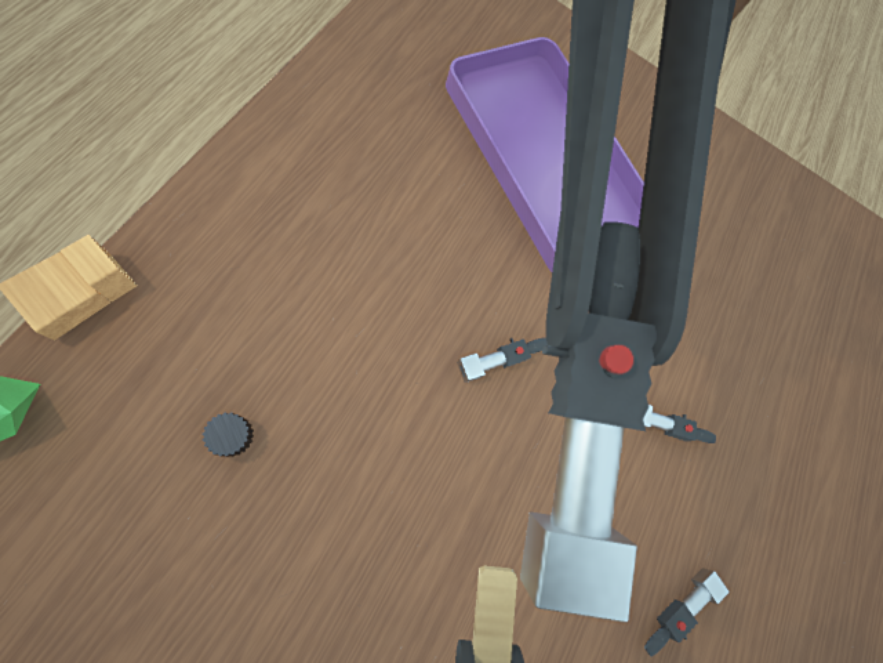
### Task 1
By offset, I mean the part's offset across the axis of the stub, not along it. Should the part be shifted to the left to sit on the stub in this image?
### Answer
Yes

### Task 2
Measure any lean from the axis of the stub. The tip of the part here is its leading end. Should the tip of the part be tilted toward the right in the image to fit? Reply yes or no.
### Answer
yes

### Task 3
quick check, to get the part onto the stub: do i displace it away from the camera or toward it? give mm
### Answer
away from the camera, 11.0 mm
